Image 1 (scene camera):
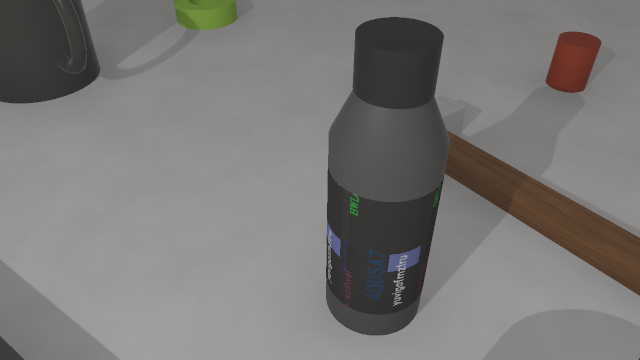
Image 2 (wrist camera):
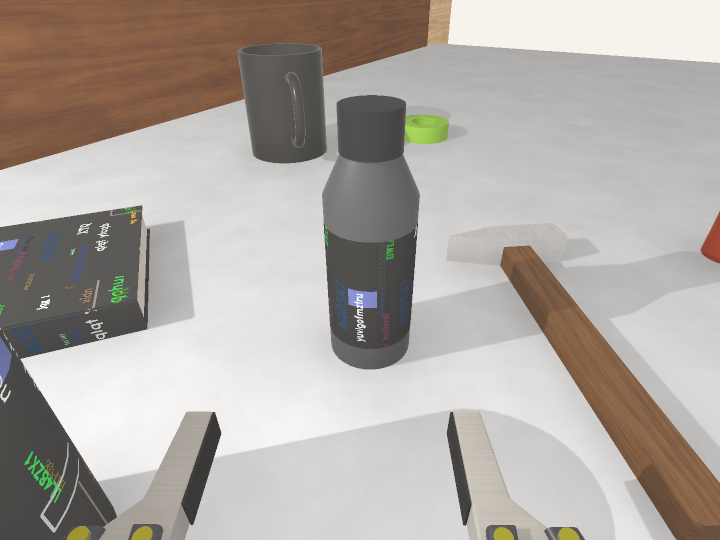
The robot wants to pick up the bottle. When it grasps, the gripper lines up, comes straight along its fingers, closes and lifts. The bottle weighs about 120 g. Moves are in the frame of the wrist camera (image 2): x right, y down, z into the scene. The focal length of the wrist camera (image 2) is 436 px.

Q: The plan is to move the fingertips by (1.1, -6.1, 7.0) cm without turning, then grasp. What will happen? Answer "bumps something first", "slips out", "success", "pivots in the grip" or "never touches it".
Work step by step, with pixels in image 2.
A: Open fingertips: (289, 242) and (441, 242)
Their height above the table: 6.7 cm
Way in: clear.
The fingers overlap it by 1.8 cm from their tips.
Width at the pads: 4.2 cm
Once gripped, the pads press on it about 15° from head-on.
Weight: about 120 g
Center of mass: (370, 256)
The pads can hold that.
Answer: success
